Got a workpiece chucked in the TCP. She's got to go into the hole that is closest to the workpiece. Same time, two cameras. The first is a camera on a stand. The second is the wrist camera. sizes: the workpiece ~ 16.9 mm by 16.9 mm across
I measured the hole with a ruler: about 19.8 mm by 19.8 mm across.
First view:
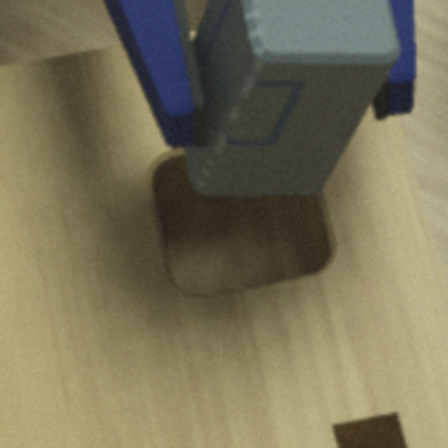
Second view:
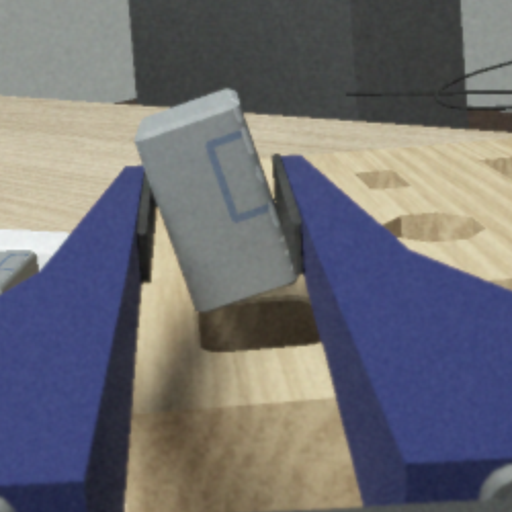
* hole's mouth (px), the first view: (240, 212)
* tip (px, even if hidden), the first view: (247, 138)
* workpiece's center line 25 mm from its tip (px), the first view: (307, 15)
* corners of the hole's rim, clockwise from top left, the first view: (145, 158), (301, 129), (338, 267), (177, 297)
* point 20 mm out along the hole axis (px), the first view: (241, 126)
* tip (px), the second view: (246, 281)
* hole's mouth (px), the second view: (258, 321)
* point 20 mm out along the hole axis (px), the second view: (249, 202)
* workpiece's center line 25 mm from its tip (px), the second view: (193, 133)
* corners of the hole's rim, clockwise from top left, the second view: (195, 304), (307, 294), (330, 342), (201, 352)
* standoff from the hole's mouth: 8.7 mm
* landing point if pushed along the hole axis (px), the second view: (250, 335)
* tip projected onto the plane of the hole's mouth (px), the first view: (246, 174)

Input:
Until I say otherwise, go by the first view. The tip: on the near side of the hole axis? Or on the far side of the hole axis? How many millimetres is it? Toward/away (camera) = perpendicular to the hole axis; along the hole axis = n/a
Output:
far side, 5.3 mm

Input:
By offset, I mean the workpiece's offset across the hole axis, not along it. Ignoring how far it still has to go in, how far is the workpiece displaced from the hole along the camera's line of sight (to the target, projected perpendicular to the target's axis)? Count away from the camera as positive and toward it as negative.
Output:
+5.3 mm

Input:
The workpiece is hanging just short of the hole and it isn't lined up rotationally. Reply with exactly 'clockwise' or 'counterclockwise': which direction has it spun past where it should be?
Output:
clockwise

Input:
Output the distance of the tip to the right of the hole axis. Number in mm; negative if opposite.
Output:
0.7

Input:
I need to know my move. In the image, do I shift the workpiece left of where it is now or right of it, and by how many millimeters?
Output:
Left of it, 0.7 mm

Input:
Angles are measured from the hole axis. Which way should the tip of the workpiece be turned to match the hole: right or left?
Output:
Right

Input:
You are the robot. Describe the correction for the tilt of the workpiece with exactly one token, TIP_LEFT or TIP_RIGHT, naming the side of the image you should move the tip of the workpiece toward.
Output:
TIP_RIGHT

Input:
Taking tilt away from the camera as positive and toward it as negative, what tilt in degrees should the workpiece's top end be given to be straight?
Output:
-3°
